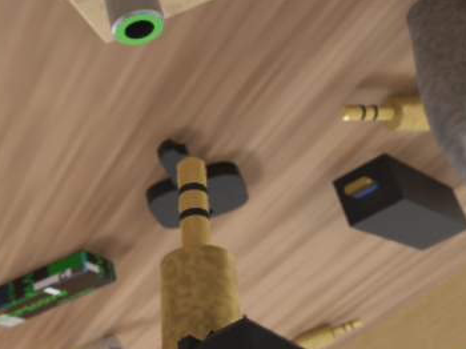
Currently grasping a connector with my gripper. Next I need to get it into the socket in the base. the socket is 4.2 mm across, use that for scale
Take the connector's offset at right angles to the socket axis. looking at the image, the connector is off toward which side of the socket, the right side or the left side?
the right side
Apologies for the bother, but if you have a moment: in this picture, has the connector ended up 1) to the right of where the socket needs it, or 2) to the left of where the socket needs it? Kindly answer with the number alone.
1
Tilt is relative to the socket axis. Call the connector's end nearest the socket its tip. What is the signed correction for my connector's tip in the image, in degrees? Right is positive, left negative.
-9.8°
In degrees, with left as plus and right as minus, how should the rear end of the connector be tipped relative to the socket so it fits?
-9.8°
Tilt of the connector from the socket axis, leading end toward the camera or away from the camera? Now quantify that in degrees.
Away, 10.2 deg
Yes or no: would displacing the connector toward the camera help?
Yes
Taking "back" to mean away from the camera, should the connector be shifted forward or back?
forward
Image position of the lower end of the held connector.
(190, 162)
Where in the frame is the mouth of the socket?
(139, 29)
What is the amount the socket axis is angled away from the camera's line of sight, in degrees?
53.8 deg
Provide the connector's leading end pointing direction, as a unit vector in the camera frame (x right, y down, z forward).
[-0.08, -0.71, 0.70]
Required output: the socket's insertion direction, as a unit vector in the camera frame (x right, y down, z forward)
[-0.26, -0.79, 0.56]
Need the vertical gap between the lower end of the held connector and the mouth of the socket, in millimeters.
19 mm
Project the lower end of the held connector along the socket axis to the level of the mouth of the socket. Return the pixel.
(157, 43)
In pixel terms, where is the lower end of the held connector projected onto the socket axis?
(171, 152)
